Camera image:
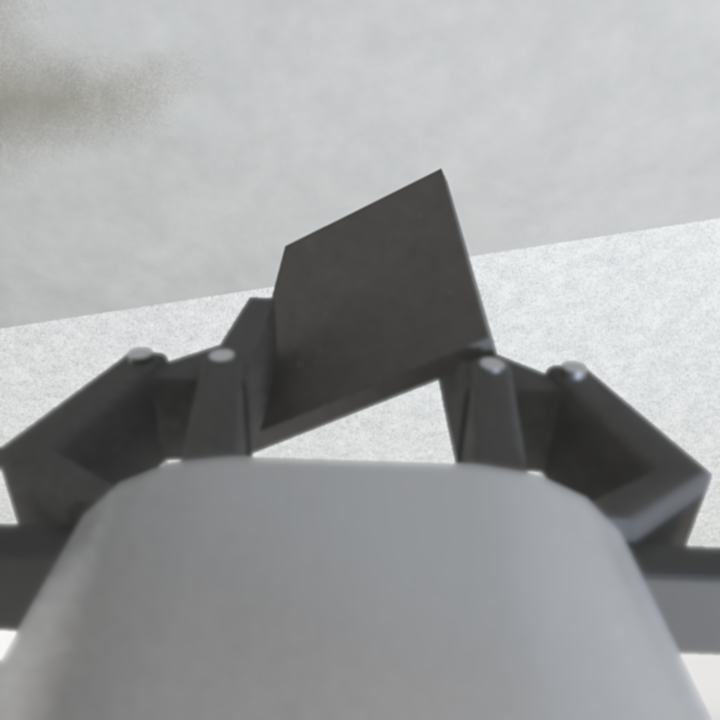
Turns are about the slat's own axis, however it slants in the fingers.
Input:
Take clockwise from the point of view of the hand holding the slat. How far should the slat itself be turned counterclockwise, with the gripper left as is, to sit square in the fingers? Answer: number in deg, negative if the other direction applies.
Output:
-29
